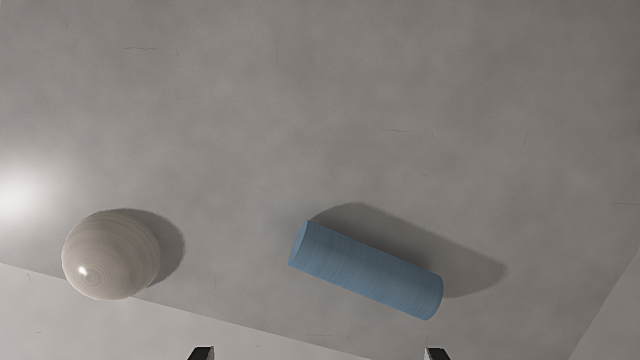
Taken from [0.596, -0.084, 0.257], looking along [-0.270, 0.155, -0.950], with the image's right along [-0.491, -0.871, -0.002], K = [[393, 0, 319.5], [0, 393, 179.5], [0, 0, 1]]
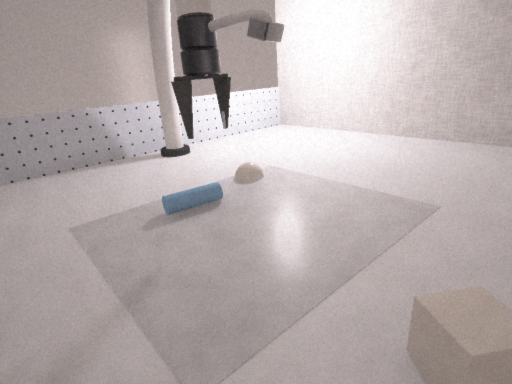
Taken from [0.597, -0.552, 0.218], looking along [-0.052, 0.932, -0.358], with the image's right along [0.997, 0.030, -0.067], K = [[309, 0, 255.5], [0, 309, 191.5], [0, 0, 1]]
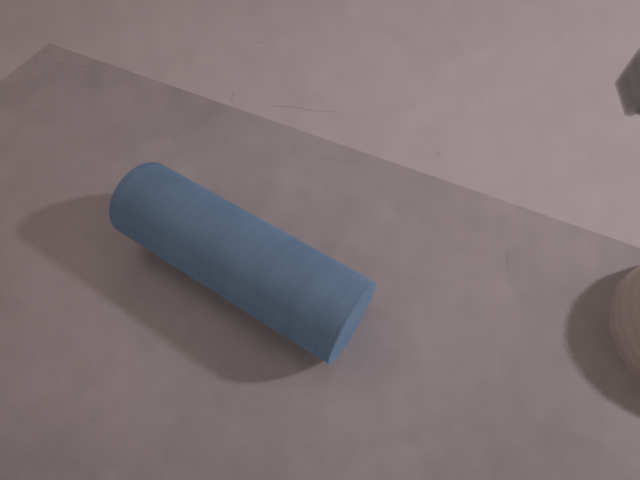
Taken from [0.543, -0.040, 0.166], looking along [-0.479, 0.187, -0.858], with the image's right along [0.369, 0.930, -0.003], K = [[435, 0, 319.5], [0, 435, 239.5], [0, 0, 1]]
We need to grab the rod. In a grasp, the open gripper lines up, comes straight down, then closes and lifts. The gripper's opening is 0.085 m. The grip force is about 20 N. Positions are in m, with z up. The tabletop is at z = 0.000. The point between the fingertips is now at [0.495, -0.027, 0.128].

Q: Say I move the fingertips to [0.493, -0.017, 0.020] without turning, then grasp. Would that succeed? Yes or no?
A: No

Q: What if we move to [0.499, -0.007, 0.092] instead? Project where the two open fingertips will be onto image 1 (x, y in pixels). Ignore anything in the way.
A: [195, 309] and [367, 310]

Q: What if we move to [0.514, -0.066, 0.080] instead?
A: [285, 222] and [458, 222]
